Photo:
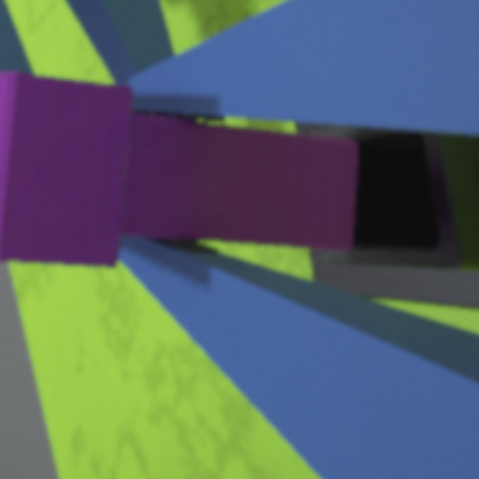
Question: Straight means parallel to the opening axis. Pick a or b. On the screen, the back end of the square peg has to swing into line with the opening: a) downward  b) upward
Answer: a
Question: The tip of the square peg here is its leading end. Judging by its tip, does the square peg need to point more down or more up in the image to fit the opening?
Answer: up
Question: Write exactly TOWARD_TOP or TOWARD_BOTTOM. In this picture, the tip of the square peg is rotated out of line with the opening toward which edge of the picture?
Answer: TOWARD_BOTTOM
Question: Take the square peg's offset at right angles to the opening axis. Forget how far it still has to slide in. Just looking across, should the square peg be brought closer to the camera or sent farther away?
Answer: closer
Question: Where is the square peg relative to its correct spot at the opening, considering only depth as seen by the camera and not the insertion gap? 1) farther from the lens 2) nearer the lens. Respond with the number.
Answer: 1
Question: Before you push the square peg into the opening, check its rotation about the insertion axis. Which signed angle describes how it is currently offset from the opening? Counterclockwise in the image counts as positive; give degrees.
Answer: -12°
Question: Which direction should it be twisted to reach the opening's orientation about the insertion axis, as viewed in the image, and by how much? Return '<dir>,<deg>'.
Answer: counterclockwise,12
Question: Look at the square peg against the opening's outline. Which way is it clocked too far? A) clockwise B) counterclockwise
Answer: A
